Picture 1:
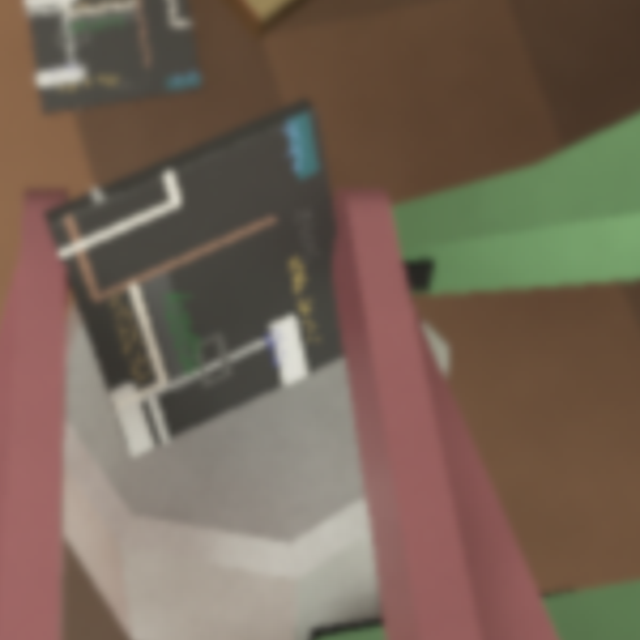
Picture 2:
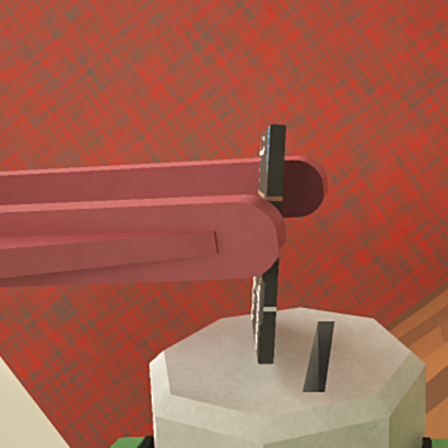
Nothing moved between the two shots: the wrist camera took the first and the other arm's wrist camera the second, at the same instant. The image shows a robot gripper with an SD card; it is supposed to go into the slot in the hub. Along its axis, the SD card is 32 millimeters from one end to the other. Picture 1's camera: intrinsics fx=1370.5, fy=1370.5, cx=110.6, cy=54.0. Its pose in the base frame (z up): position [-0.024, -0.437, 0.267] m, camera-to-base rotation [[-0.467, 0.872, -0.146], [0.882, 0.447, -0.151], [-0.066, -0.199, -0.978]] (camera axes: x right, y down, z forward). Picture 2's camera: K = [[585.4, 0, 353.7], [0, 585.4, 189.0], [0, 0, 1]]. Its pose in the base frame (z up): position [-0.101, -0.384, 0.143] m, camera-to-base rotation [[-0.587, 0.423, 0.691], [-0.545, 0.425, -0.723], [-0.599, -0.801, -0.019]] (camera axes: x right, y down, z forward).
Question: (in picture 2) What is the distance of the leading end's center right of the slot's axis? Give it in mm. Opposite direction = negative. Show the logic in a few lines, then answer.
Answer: Leading end at x=261, y=339, slot at x=320, y=351
Gap along the axis ≈ 1.5 mm
Pushed straight in, it lands at x=261, y=348
Its miss has a component of 59.3 px left
Scale that way ≈ 6.6 px/mm
Offset = 59.3 / 6.6 = 9.0 mm
Answer: -9.0
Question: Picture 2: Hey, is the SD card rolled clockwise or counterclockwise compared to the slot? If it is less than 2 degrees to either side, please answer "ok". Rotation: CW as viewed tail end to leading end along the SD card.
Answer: counterclockwise
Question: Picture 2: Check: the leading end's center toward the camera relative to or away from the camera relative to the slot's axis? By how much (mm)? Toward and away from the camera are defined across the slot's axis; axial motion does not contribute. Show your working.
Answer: Picture 2: leading end at x=261, y=339, slot at x=320, y=351
Picture 1: leading end at x=242, y=396, slot at x=234, y=328
Let g be the gap along the axis, d the offset away from picture 2's camera, and s the offset to the right in picture 2
s ≈ -9.0 mm
In picture 2 it looks 2.2 mm out along the axis: 0.91 g + 0.41 d + 0.02 s = 2.2
In picture 1 it looks 0.6 mm across the axis (right is positive): -0.95 d - 0.32 s = 0.6
Solving: g = 1.5 mm, d = 2.4 mm
Answer: away, 2.4 mm
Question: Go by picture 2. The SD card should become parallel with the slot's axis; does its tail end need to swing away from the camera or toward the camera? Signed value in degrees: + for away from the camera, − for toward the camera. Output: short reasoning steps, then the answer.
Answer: If it were straight, the SD card would be seen about 67° from end-on
It's seen about 74° from end-on
Its tail end leans 74 - 67 = 7° away from the camera, so its leading end points toward the camera
Answer: -7
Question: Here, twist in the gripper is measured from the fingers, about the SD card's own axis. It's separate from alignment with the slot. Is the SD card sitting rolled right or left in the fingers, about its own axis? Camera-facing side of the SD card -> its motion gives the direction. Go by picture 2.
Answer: right
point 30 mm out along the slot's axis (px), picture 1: x=226, y=116
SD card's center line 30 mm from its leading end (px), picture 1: x=185, y=176
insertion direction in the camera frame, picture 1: [0.08, 0.75, 0.66]
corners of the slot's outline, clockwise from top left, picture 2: x=317, y=321, x=334, y=321, x=324, y=392, x=302, y=392
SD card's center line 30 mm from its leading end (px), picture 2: x=271, y=143
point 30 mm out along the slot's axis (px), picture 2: x=317, y=154
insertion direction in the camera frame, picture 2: [0.01, 0.99, 0.15]
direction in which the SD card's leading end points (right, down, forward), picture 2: [-0.06, 1.00, 0.02]
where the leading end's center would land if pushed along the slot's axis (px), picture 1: x=242, y=405
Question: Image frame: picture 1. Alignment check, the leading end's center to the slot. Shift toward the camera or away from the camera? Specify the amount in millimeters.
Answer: away, 9.3 mm
